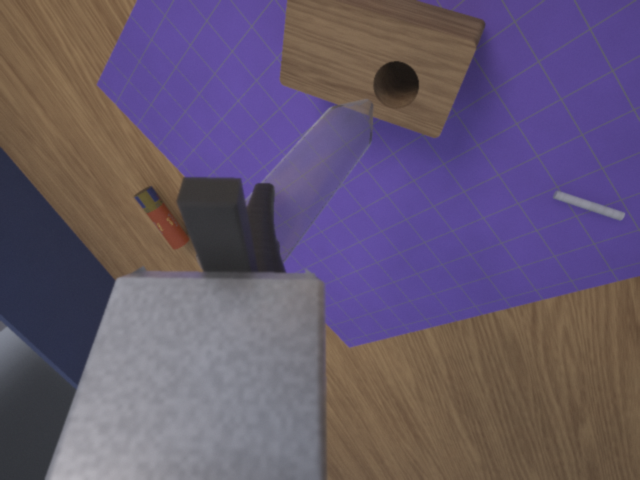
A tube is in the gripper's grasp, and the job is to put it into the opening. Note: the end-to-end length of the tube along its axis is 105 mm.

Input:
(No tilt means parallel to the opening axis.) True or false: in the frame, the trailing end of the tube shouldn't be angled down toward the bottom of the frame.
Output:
True
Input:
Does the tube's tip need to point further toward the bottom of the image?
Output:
Yes
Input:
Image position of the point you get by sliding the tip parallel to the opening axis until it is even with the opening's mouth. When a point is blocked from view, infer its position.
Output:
(390, 77)
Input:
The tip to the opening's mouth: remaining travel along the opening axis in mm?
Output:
40.5 mm
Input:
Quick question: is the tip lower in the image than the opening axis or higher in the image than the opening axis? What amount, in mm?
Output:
Higher, 3.8 mm
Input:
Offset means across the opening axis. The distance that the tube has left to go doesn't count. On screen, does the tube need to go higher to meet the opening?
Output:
No
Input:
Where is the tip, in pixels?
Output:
(367, 105)
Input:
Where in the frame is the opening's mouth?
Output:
(395, 85)
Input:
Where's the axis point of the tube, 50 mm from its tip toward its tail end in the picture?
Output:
(313, 171)
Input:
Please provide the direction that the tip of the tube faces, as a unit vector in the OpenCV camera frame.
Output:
[0.48, -0.69, 0.54]
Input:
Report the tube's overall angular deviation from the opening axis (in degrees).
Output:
12.5°
